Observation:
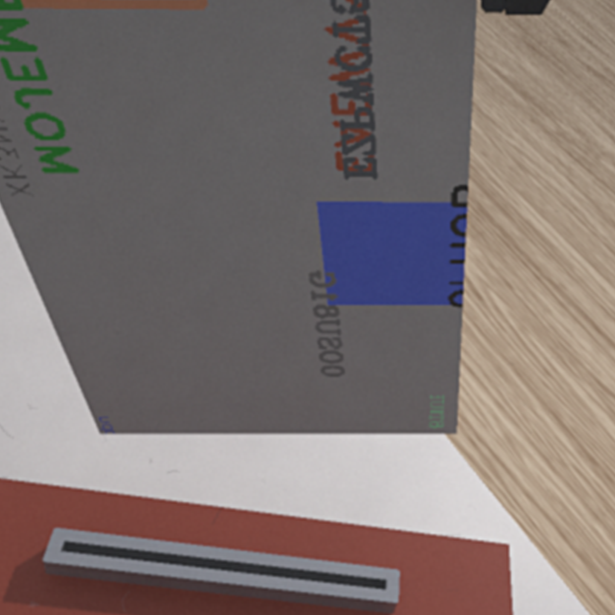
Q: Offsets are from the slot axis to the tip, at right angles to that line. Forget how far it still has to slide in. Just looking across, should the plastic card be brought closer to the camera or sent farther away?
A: closer
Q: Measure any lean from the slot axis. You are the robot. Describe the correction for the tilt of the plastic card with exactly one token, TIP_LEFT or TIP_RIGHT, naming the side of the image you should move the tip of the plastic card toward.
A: TIP_LEFT
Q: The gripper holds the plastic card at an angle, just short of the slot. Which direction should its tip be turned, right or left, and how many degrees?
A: Left, 12 degrees
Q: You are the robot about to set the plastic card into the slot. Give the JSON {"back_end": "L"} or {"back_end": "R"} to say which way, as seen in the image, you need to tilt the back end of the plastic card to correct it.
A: {"back_end": "R"}
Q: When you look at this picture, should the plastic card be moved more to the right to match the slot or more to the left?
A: left
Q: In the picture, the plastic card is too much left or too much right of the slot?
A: Too much right
